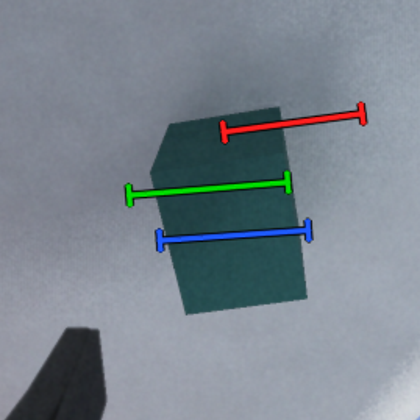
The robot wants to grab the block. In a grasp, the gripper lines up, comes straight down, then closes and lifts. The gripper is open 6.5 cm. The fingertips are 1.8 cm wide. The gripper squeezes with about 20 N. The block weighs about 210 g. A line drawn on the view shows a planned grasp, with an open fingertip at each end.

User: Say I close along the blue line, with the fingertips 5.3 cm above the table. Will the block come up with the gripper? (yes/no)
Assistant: yes
